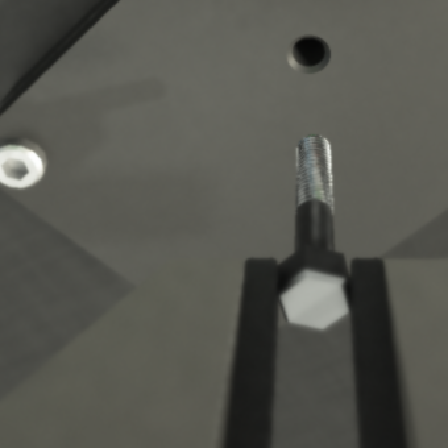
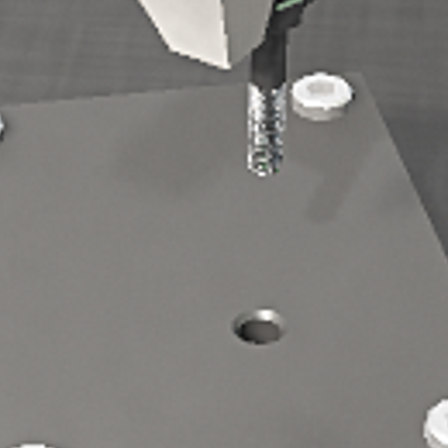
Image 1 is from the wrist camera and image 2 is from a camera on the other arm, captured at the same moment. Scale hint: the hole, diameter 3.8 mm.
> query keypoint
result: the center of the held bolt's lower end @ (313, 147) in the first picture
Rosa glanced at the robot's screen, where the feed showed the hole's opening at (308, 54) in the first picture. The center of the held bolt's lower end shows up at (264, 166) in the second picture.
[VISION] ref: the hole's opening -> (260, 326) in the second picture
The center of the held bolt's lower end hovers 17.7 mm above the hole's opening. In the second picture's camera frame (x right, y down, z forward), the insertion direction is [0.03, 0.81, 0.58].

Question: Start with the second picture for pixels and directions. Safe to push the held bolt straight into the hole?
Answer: Yes. It's lined up and straight, so guide it straight in.
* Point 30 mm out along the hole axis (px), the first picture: (311, 253)
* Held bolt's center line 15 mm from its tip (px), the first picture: (314, 280)
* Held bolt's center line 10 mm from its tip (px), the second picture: (268, 65)
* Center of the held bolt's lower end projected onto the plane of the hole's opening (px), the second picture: (259, 329)
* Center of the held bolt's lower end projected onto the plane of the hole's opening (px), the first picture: (311, 53)
